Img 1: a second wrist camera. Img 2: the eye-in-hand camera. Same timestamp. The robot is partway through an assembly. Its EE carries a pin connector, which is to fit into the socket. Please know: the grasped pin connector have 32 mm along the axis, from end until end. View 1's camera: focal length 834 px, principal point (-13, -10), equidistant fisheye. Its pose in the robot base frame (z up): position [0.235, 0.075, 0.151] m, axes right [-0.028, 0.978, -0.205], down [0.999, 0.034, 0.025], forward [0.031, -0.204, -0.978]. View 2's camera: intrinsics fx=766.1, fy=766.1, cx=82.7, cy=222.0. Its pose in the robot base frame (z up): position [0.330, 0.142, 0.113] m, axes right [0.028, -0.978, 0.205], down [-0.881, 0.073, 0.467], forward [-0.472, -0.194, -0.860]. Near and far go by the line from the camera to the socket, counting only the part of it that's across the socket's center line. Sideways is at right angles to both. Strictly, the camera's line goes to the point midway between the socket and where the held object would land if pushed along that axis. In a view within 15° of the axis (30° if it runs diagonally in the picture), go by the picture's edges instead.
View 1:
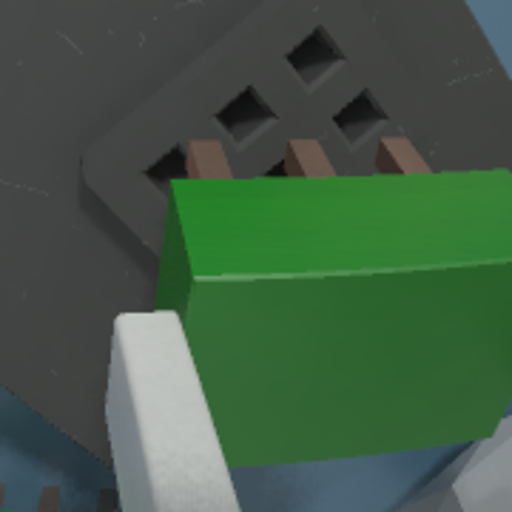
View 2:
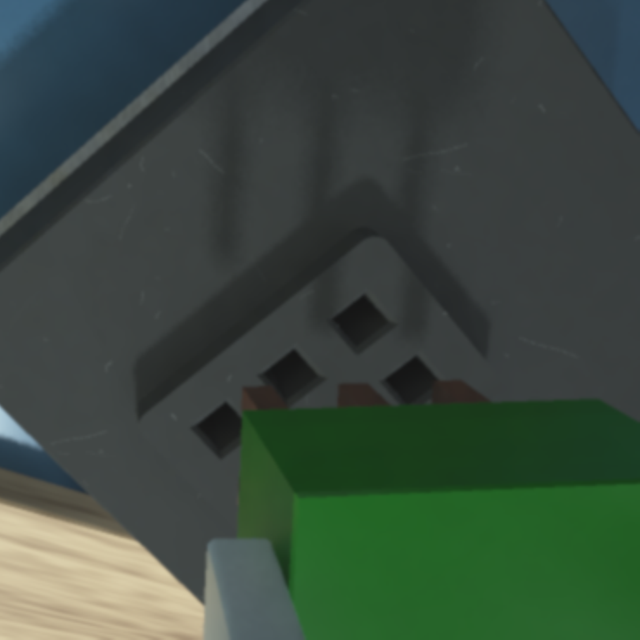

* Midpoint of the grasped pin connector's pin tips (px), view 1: (291, 195)
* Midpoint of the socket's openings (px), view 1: (268, 148)
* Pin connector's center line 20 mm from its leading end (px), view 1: (337, 297)
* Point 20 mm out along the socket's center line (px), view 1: (321, 224)
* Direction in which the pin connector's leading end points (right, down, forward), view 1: [0.07, -0.32, 0.95]
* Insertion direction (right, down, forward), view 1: [0.00, -0.26, 0.97]
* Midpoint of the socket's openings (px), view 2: (318, 406)
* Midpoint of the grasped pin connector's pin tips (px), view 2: (348, 442)
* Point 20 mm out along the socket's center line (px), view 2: (370, 492)
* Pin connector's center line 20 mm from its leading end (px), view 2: (431, 538)
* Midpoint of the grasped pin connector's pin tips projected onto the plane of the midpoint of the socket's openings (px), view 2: (321, 399)
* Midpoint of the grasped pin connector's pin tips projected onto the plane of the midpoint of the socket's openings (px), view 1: (265, 155)

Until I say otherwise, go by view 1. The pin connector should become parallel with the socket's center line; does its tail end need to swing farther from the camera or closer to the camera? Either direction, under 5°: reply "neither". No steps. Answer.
neither

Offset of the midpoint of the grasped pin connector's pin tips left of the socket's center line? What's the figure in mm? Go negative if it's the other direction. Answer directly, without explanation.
+1

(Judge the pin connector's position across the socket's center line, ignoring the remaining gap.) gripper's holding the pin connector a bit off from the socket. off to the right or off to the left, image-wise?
to the left

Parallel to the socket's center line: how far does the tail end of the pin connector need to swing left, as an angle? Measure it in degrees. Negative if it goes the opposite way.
-5

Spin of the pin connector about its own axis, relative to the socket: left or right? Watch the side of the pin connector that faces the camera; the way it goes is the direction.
Right

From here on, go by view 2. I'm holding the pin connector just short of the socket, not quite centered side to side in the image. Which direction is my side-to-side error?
Rightward.

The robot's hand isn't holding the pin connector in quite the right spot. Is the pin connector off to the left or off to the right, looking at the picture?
It's off to the right.
